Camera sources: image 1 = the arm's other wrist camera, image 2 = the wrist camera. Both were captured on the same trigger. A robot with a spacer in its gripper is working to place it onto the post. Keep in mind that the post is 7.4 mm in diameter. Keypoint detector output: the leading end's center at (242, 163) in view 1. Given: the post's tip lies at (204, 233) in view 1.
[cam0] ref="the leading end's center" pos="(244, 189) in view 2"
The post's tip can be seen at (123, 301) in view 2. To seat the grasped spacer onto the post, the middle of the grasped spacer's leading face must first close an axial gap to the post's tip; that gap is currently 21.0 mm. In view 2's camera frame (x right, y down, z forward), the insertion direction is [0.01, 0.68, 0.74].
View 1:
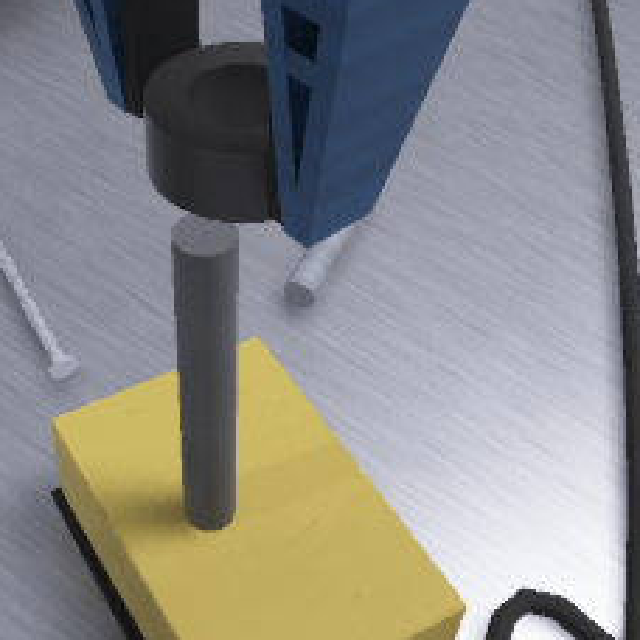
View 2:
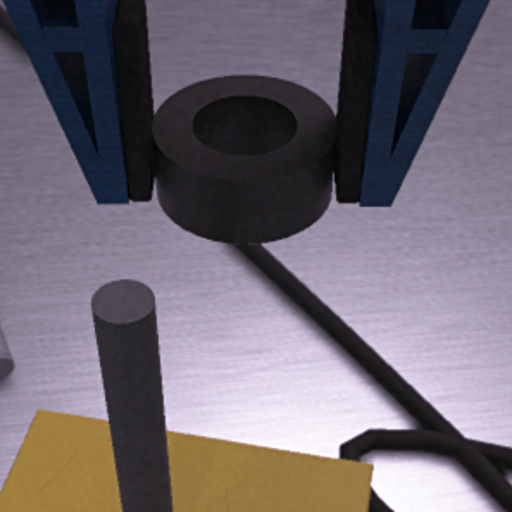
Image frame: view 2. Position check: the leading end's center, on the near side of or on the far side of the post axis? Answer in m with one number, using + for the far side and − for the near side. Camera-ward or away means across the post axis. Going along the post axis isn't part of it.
-0.0080
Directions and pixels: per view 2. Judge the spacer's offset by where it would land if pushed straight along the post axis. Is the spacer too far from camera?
No
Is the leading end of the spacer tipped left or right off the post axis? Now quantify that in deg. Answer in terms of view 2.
0 degrees
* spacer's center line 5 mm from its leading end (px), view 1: (243, 115)
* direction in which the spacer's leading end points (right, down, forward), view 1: [0.01, 0.68, 0.74]
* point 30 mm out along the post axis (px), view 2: (95, 66)
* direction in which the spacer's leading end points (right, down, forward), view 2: [0.01, 0.68, 0.74]
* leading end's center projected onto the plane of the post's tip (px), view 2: (243, 344)
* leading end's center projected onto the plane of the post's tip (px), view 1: (240, 333)
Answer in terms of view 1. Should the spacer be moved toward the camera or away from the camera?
away from the camera
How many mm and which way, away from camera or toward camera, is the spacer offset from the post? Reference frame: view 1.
15.1 mm toward the camera.
